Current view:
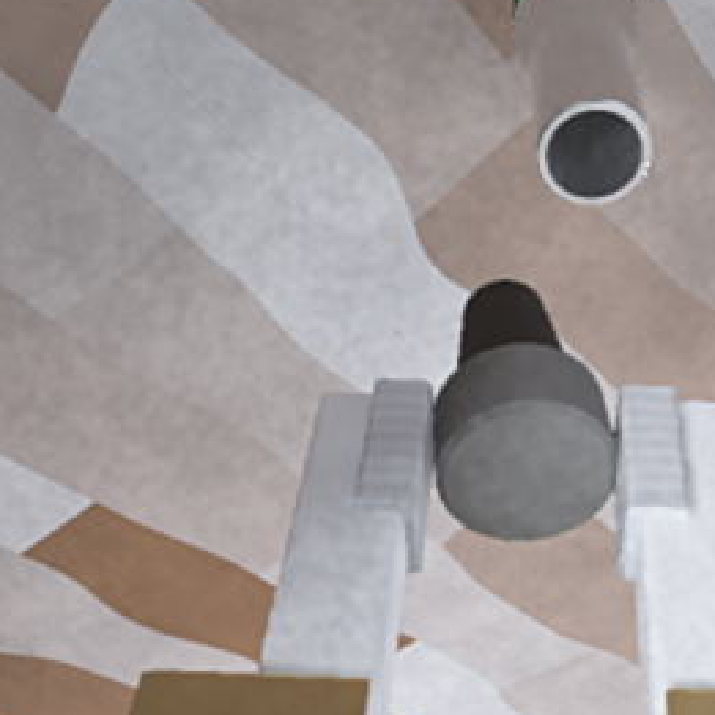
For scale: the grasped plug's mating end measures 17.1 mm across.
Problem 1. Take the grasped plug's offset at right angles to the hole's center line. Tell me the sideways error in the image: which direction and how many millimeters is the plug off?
Left, 17.2 mm

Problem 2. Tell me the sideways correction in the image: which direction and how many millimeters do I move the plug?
Right, 17.2 mm

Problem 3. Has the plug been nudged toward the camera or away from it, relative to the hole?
Away from it

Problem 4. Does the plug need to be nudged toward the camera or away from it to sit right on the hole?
Toward it

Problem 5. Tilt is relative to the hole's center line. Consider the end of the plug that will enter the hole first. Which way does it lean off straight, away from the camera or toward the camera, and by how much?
Away from the camera, 3°

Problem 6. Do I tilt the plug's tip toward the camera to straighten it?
Yes.

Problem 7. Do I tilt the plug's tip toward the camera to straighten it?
Yes.

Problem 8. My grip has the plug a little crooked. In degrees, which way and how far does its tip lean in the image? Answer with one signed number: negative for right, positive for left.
4°

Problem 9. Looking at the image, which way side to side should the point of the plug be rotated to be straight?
Right
